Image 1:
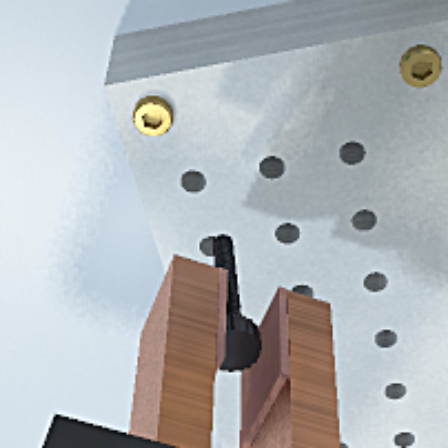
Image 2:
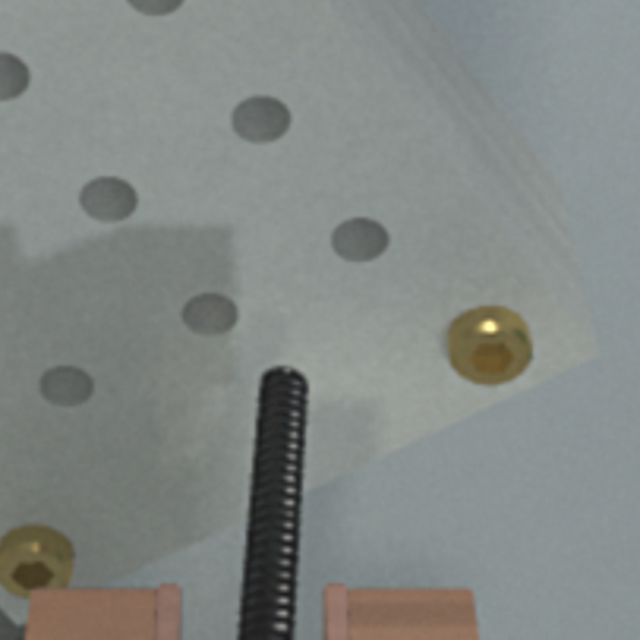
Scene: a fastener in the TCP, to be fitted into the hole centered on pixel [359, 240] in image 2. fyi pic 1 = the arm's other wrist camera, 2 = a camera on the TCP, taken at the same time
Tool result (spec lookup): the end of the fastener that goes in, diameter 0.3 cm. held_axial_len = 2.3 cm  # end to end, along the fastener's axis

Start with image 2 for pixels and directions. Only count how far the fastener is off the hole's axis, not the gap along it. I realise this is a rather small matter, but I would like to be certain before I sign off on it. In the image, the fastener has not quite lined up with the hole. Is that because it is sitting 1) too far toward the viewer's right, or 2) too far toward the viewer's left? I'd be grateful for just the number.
2
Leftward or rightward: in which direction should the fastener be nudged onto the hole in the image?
Rightward
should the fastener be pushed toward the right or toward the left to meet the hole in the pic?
toward the right
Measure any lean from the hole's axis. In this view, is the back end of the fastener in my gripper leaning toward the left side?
Yes
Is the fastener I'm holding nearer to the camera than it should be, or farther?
It's nearer than it should be.
